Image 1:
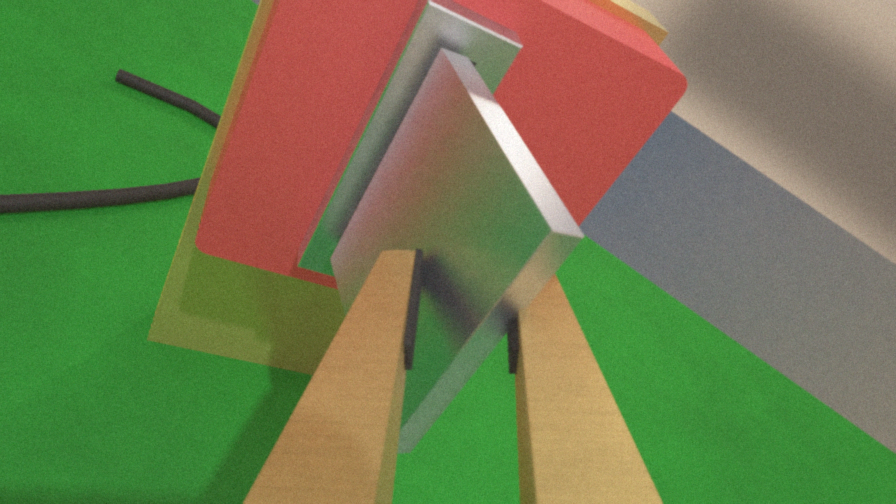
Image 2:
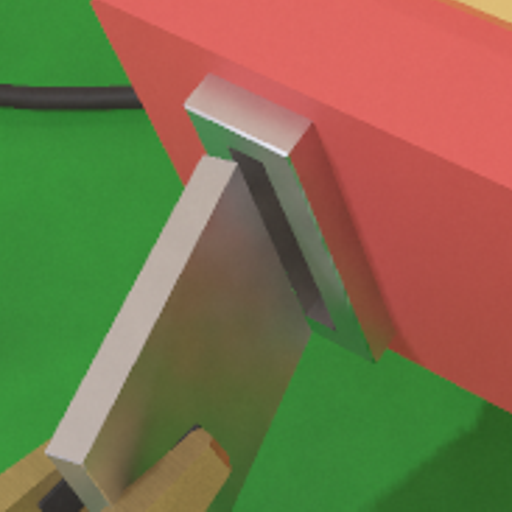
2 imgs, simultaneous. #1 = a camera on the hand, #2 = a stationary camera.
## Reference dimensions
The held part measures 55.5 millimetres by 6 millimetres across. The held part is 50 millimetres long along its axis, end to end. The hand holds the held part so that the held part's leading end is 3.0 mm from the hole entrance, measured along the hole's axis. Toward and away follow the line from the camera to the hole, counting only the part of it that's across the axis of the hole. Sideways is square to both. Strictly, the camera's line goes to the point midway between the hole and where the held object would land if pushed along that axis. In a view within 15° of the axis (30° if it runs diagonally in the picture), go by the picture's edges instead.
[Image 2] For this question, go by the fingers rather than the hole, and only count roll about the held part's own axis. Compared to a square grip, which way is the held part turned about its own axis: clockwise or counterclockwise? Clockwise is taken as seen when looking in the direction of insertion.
Clockwise

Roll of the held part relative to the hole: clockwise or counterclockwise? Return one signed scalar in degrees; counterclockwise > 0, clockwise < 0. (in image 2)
0

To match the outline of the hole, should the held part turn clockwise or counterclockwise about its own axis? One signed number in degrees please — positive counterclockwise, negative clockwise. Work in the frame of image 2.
0

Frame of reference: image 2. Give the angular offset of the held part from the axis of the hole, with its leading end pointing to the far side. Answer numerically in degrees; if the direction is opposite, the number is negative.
6

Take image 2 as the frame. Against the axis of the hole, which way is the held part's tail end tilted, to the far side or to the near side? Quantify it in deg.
Near side, 6°

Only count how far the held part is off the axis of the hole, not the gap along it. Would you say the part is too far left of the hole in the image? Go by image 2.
Yes

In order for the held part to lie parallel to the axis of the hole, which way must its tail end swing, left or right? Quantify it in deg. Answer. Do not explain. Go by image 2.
Left, 10°

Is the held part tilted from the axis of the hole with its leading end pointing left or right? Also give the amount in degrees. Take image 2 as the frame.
Left, 10°
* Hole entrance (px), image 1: (398, 169)
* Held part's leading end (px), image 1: (392, 167)
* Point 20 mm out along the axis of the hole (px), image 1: (404, 227)
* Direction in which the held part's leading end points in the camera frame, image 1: [-0.31, -0.69, 0.66]
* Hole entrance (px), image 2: (285, 244)
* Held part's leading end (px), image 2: (261, 248)
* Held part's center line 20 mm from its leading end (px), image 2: (209, 356)
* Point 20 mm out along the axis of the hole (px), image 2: (213, 343)
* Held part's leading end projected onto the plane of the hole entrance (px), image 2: (272, 234)
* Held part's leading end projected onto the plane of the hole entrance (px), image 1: (391, 159)

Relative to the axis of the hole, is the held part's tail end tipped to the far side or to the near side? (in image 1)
Far side

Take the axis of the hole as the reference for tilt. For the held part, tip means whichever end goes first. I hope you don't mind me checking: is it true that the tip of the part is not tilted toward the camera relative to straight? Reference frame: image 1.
No

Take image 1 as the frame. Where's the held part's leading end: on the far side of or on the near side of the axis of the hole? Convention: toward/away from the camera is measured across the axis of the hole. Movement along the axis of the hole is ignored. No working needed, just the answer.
Near side
